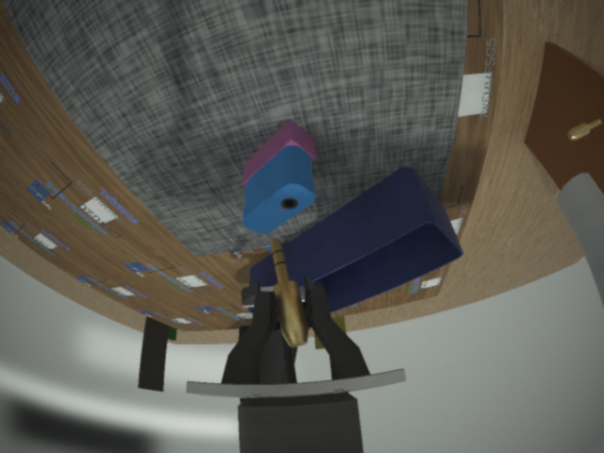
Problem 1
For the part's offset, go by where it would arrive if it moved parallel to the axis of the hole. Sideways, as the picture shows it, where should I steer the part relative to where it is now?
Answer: Further right
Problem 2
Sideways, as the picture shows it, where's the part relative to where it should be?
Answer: Too far left
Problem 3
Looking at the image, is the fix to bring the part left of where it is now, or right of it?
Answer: The fix is to bring it right.
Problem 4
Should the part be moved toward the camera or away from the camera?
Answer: toward the camera
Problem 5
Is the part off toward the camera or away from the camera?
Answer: away from the camera
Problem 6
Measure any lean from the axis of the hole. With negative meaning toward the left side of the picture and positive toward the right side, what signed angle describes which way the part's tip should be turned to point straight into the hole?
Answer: +10°
